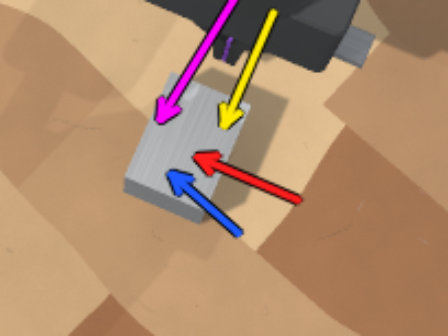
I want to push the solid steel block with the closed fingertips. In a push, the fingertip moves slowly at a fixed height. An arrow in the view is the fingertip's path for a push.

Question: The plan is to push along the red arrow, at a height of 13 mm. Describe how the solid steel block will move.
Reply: It slides along with almost no turn.
